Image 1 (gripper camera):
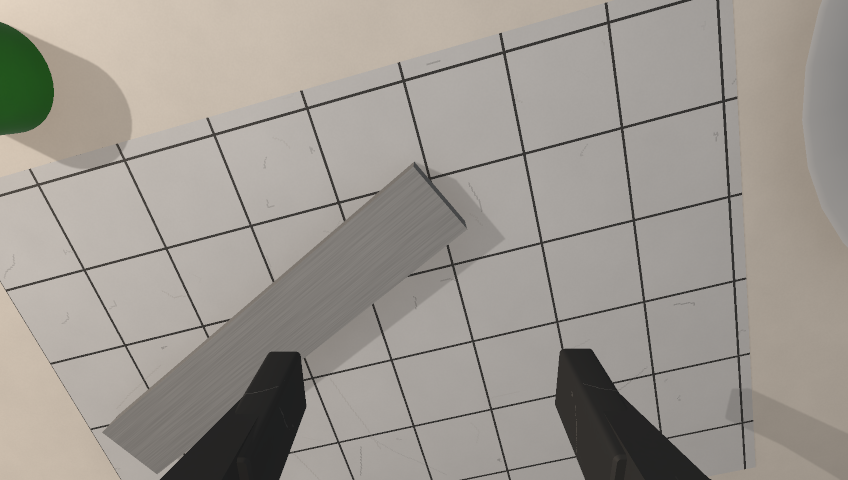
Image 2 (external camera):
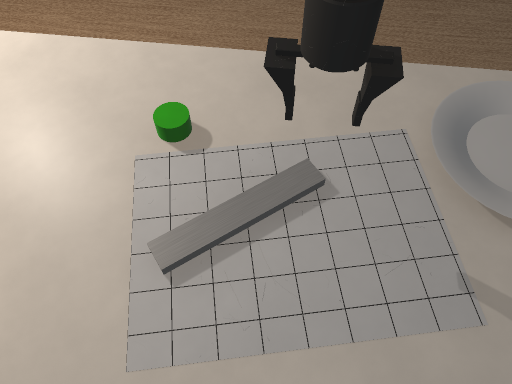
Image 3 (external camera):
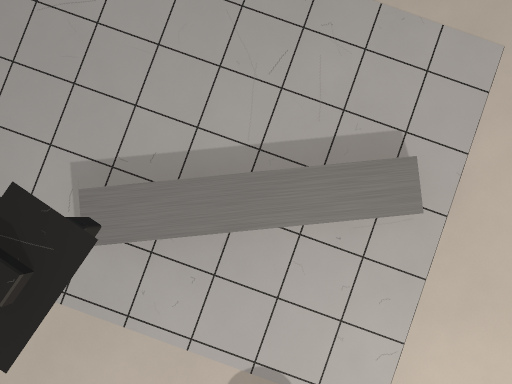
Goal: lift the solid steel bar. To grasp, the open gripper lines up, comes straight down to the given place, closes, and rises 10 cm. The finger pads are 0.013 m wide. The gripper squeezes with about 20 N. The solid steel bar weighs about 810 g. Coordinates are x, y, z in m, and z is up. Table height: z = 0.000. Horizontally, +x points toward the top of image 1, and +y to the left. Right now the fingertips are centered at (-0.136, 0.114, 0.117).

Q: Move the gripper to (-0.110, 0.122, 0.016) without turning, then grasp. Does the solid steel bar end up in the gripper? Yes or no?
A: No
